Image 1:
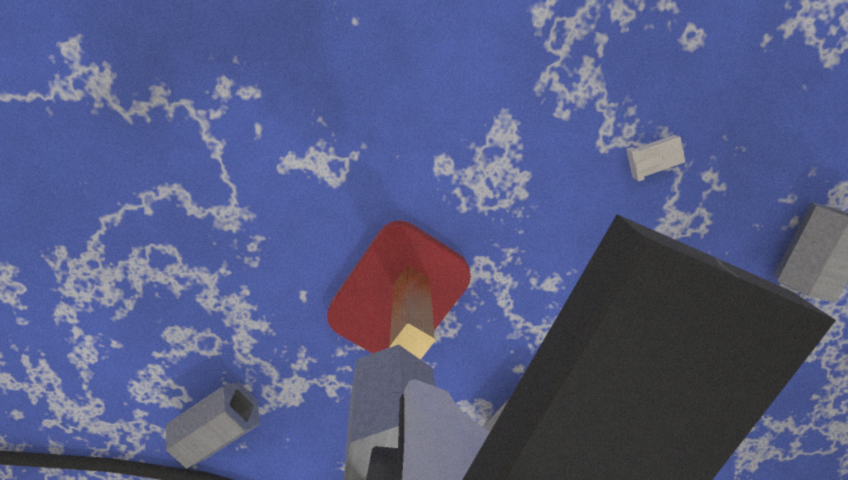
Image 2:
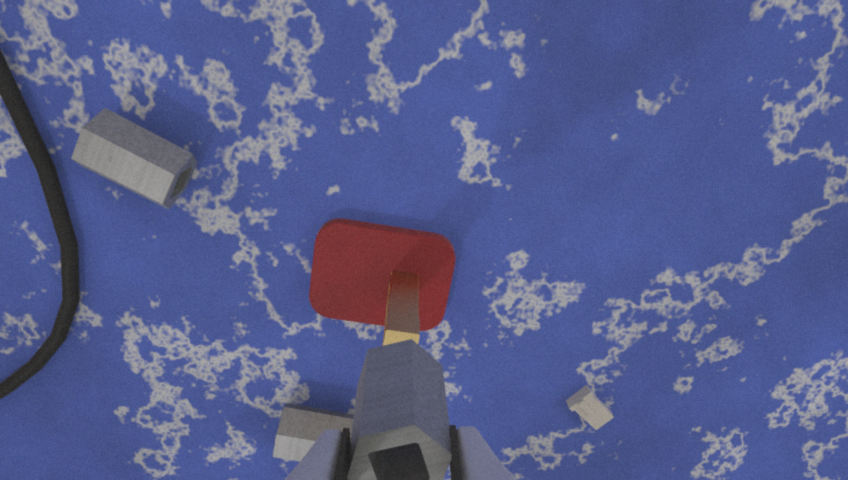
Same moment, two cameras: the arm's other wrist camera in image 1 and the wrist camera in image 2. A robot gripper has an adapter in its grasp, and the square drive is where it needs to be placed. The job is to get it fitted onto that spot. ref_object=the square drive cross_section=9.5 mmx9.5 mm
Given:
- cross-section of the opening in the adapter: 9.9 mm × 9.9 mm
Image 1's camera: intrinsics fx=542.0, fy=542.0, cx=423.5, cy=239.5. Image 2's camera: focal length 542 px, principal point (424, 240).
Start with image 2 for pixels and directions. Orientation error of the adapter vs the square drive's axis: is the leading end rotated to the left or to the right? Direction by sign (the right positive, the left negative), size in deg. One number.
-1
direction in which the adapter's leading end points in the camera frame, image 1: [-0.08, -0.34, 0.94]
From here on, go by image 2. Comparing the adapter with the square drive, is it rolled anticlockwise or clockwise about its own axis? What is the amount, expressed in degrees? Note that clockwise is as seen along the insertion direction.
anticlockwise, 24°
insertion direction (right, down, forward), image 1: [-0.03, -0.35, 0.94]
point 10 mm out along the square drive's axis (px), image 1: (412, 363)
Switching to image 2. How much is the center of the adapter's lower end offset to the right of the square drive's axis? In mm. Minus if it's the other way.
+0.2
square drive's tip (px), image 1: (412, 343)
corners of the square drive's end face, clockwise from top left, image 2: (385, 329), (419, 334), (414, 363), (380, 358)
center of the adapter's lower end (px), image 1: (391, 381)
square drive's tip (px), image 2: (400, 346)
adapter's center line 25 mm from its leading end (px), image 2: (399, 453)
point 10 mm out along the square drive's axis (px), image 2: (399, 367)
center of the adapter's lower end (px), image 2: (399, 374)
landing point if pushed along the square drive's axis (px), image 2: (401, 328)
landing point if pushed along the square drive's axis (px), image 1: (393, 334)
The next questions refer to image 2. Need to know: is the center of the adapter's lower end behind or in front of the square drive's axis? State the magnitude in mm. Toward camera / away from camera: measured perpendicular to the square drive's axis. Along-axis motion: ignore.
in front, 5.9 mm
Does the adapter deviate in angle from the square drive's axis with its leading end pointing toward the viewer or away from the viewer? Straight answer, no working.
toward
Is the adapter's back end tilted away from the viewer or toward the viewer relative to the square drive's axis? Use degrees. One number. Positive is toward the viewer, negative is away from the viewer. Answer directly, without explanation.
-2
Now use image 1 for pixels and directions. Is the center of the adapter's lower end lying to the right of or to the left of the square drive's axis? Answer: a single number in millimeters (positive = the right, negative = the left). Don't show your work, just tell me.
-5.2
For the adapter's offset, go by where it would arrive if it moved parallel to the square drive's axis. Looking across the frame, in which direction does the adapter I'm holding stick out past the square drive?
To the left.
